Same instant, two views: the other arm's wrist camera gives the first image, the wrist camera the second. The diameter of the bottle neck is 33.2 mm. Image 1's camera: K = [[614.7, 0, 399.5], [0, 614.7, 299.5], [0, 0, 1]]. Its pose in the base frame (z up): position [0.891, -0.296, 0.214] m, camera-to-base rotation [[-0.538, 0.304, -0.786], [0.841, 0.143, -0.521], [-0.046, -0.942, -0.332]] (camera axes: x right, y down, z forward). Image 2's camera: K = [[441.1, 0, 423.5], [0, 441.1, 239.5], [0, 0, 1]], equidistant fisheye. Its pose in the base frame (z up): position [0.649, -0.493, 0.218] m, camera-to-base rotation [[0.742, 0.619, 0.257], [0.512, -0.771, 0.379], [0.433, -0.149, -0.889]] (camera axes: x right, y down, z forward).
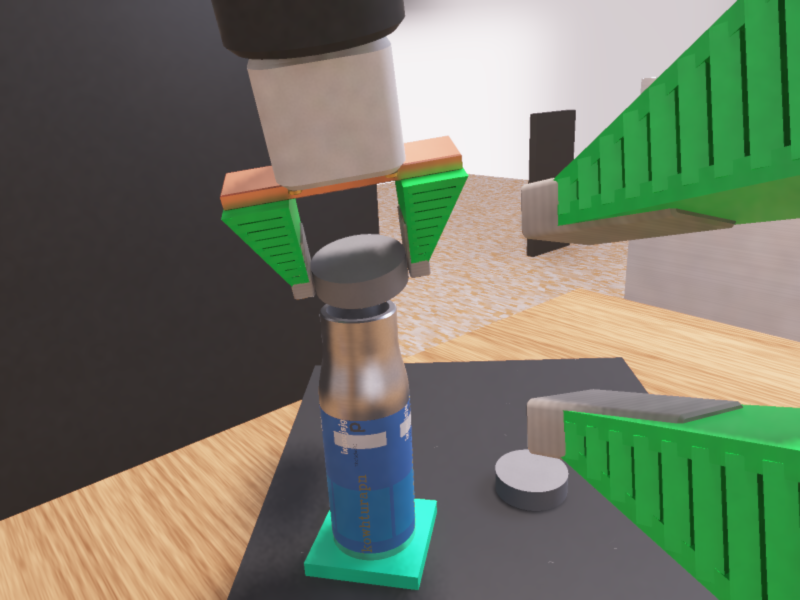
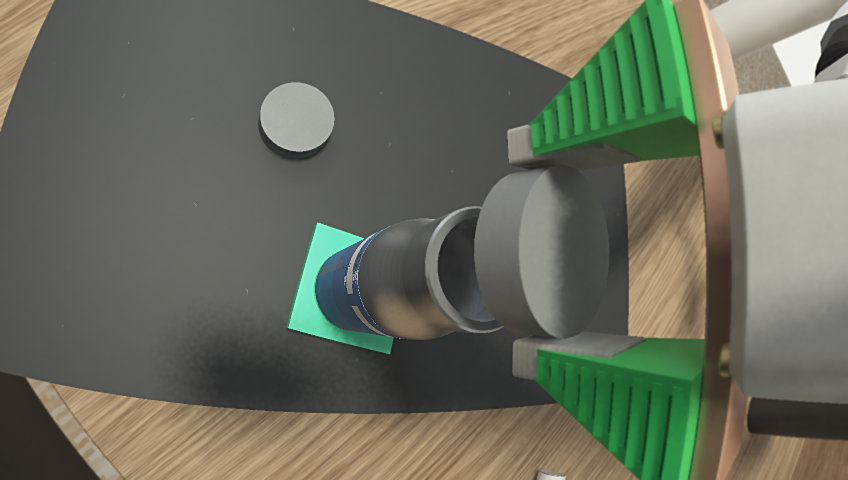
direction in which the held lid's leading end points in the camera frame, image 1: [0.12, 0.82, 0.55]
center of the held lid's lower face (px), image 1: (362, 282)
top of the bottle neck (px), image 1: (358, 307)
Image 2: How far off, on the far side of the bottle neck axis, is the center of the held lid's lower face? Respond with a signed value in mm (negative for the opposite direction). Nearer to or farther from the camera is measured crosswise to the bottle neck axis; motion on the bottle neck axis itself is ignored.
+5
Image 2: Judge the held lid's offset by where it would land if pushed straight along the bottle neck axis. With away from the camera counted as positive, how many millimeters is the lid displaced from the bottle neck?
5 mm
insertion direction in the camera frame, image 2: [-0.43, 0.15, 0.89]
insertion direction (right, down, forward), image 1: [0.05, 0.94, 0.33]
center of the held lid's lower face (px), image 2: (528, 252)
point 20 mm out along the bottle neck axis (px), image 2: (533, 260)
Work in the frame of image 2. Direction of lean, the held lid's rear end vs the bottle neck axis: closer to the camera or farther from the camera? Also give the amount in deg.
farther, 13°
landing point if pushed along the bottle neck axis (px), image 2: (498, 258)
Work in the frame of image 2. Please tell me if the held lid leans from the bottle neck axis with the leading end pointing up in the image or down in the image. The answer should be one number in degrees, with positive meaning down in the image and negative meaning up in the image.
-8
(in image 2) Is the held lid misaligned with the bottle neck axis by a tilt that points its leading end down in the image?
no
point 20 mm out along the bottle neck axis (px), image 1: (354, 262)
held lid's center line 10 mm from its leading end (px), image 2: (563, 251)
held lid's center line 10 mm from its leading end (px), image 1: (358, 261)
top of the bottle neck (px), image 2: (484, 268)
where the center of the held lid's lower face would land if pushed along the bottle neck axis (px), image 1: (364, 311)
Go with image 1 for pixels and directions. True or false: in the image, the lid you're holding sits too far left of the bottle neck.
False
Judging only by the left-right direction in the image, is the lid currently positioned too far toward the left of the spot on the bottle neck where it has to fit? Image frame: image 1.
No
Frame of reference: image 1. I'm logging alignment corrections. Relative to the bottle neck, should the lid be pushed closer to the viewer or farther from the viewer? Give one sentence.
It should be pushed farther from the viewer.
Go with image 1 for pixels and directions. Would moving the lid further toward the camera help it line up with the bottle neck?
No
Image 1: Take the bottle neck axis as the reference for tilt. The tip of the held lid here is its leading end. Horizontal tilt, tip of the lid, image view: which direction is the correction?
Left
